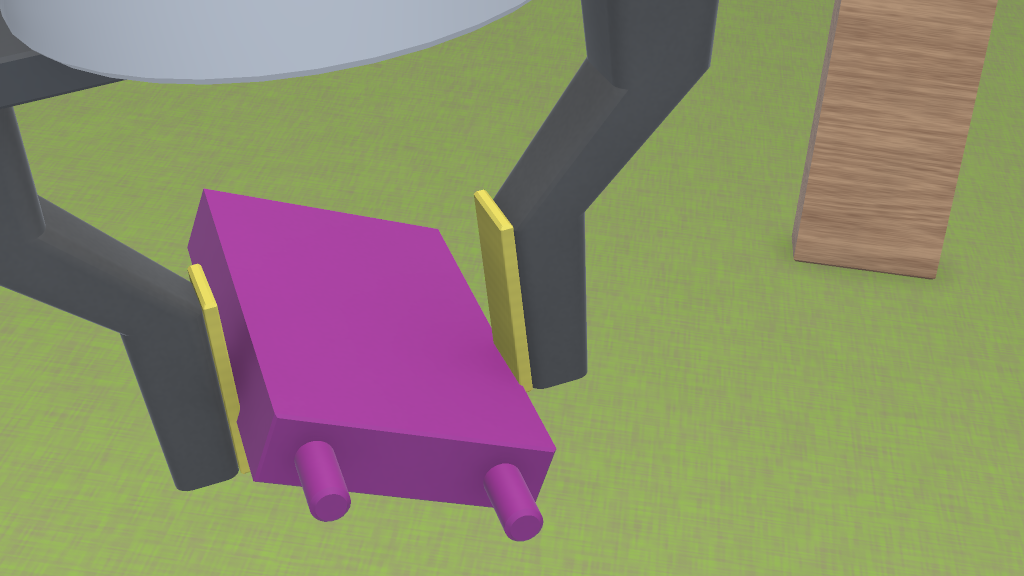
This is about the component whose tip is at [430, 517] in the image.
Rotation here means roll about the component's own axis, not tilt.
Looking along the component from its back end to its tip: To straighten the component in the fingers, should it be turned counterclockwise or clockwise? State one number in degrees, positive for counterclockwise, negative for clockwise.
-25
